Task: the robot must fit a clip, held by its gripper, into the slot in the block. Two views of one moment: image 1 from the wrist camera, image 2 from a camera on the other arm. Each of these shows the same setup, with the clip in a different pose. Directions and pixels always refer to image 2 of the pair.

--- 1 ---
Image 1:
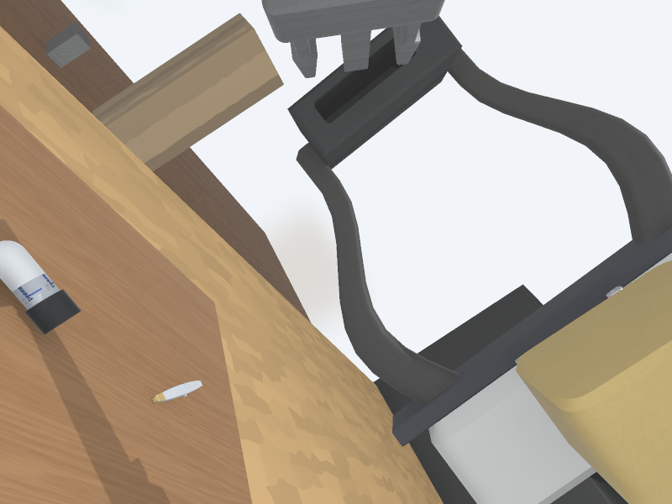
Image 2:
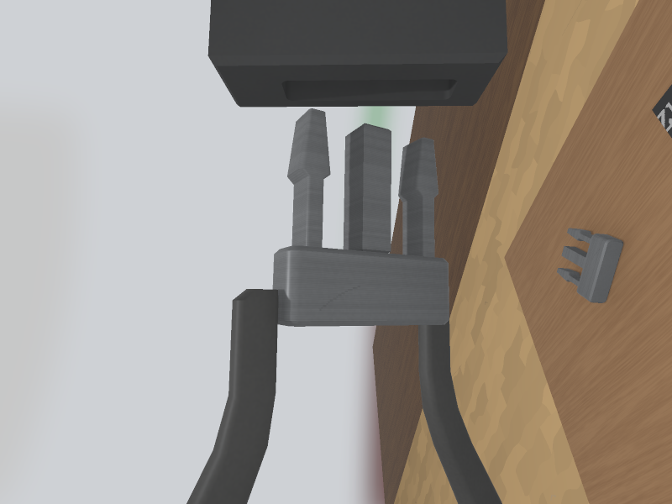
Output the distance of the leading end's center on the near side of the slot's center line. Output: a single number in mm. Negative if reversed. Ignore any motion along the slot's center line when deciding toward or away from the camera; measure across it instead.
-4.7
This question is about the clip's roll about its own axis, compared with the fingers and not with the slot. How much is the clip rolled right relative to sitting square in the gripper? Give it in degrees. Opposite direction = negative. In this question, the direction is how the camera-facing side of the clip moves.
-7
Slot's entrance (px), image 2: (368, 90)

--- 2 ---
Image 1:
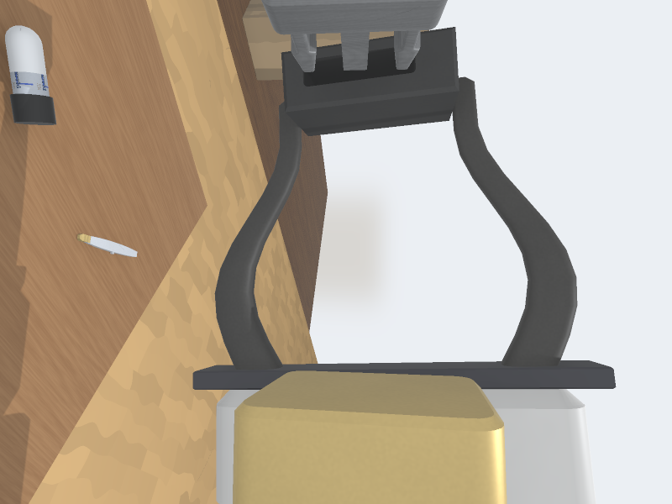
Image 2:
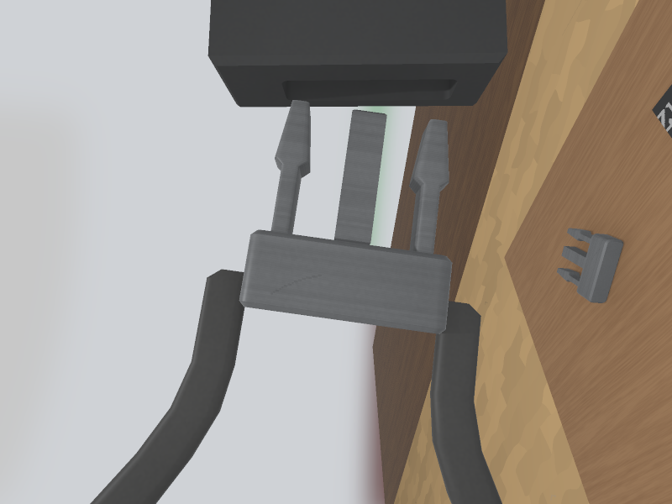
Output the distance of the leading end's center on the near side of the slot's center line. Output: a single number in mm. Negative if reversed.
-0.1
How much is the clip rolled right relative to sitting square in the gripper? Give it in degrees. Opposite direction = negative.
0
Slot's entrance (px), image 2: (368, 90)

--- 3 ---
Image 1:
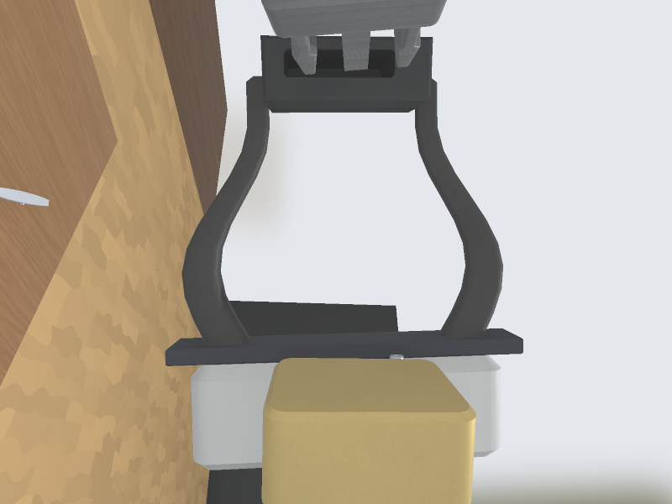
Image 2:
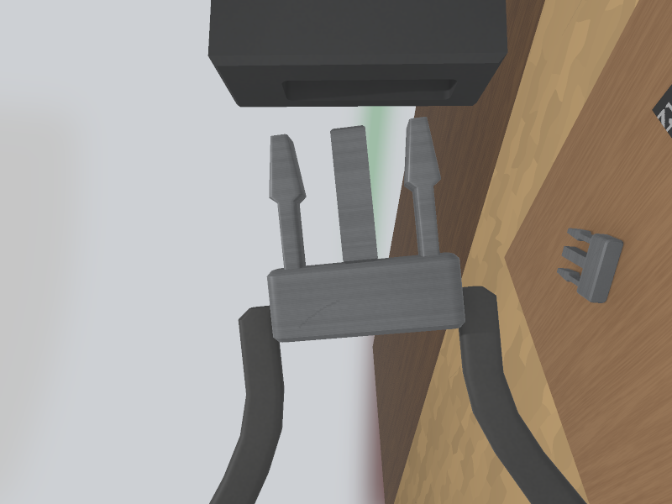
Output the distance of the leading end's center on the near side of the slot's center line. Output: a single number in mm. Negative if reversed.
0.3
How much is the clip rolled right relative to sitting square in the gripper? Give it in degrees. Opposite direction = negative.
-3
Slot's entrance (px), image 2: (368, 90)

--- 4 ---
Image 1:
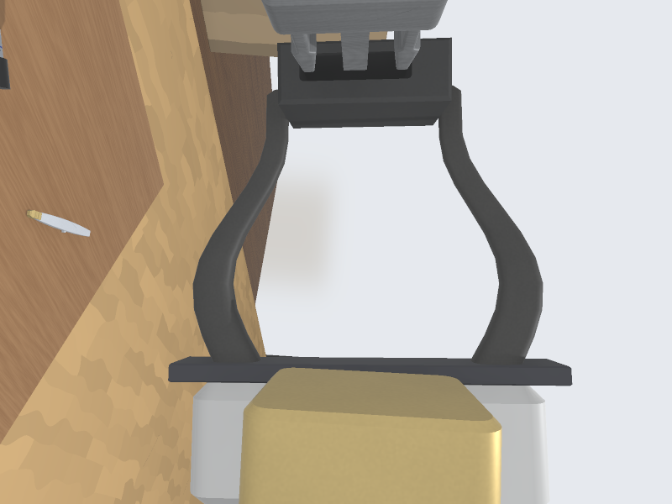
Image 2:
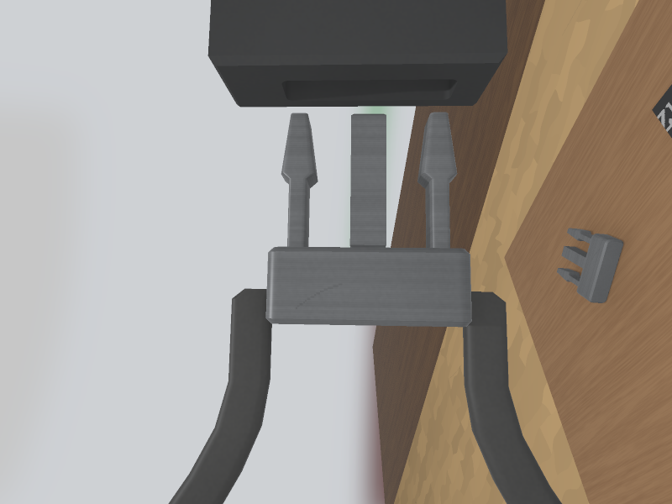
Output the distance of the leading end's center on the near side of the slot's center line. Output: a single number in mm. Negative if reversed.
0.0
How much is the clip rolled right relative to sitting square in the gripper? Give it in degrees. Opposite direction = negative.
0
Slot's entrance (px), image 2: (368, 90)

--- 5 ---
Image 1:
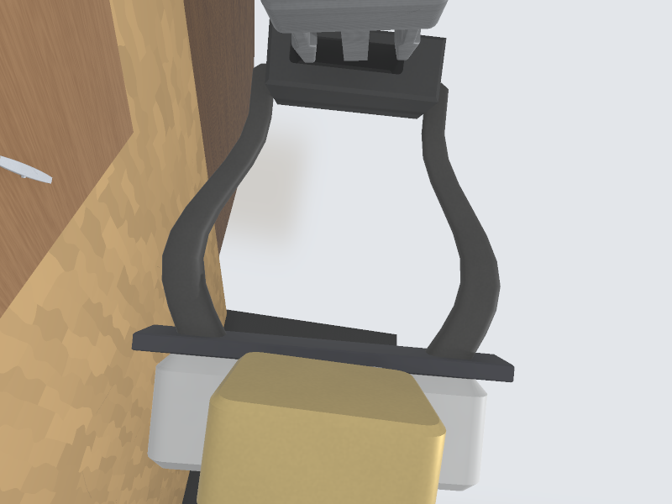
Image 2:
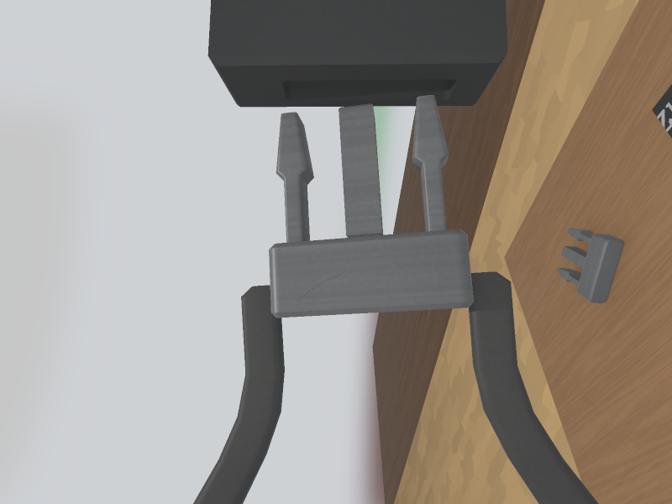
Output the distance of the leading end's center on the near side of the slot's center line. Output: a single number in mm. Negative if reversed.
-0.7
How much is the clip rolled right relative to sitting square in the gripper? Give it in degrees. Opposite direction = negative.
0
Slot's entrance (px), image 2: (368, 90)

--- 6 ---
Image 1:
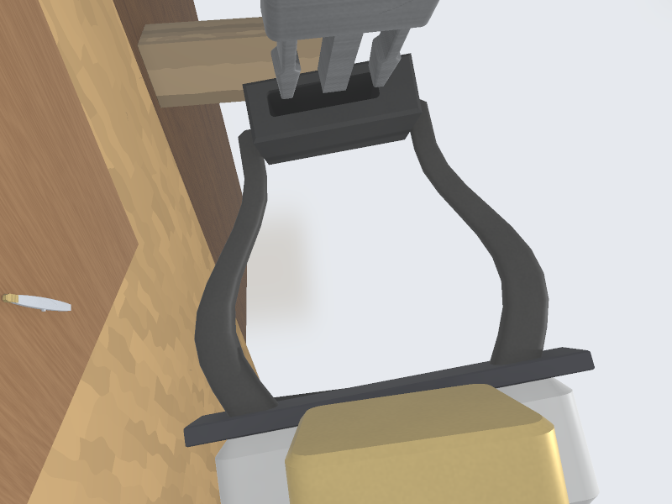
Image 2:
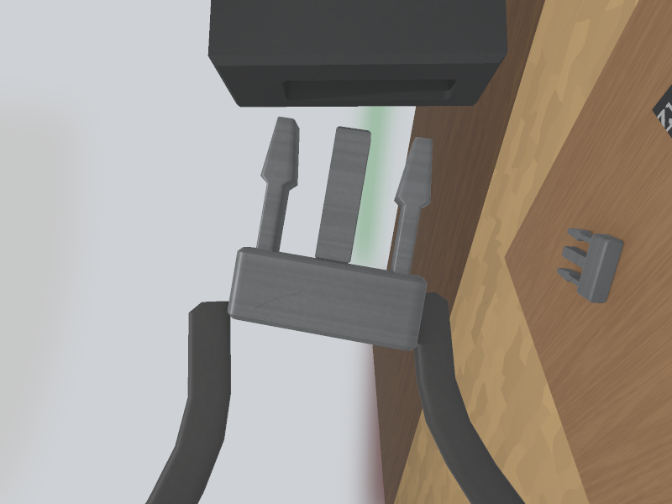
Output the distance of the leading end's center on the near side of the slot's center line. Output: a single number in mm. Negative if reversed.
0.0
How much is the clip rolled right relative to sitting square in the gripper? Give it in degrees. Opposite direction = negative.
-12
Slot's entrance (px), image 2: (368, 90)
